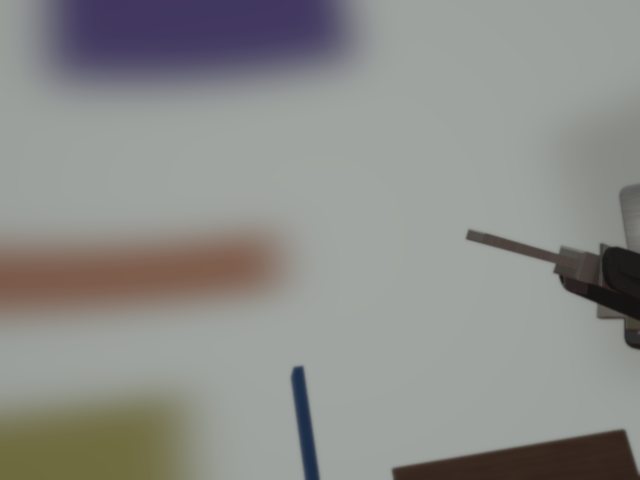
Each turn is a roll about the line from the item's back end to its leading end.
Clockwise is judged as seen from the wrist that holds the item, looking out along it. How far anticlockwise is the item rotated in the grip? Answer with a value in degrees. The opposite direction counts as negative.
+18.1
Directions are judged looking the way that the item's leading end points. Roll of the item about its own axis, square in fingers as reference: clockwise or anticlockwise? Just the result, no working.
Anticlockwise
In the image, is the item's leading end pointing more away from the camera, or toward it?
Toward
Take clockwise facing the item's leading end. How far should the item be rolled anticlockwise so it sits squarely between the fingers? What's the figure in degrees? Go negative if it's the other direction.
+18.1
